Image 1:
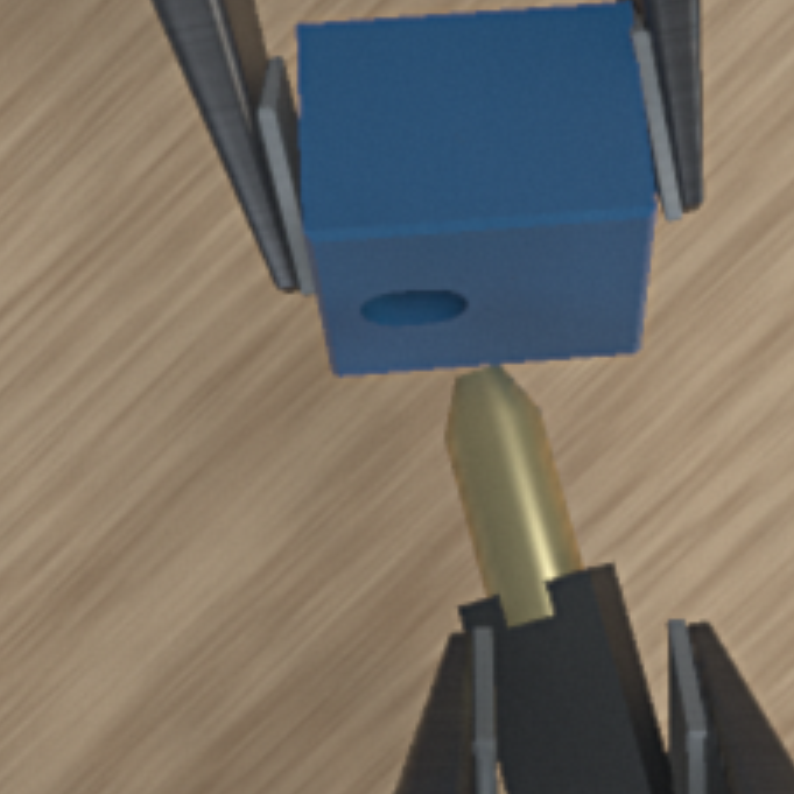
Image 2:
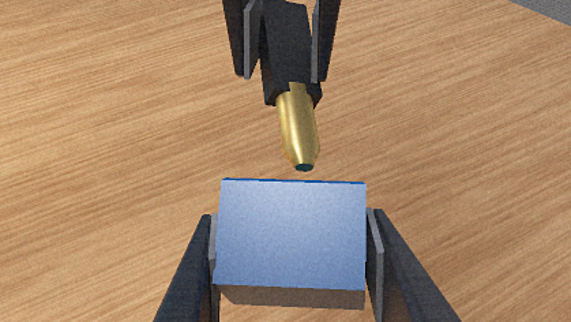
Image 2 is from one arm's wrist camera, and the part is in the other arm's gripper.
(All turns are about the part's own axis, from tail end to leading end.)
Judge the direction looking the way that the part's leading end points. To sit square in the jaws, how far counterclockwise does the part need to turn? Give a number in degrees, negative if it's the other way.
-24

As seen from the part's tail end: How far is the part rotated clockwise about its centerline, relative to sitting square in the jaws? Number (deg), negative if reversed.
-24

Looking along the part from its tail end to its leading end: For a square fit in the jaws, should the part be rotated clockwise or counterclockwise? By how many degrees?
24° clockwise

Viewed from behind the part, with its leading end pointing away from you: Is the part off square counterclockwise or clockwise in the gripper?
counterclockwise

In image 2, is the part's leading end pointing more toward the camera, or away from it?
toward
